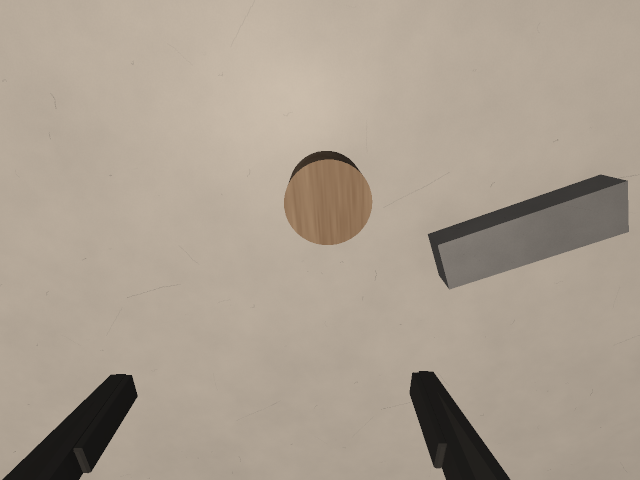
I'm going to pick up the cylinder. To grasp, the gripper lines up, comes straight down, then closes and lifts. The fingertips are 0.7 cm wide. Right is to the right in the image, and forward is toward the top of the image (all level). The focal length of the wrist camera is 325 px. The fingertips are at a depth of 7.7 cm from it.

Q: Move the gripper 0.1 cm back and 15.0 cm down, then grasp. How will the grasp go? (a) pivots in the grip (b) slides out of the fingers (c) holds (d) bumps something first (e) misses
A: d

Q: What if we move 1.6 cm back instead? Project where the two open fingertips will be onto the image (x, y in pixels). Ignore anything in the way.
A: (149, 431) and (403, 428)

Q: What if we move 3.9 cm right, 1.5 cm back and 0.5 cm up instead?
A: (299, 446) and (567, 442)

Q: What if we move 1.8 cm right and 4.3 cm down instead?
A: (248, 289) and (428, 288)
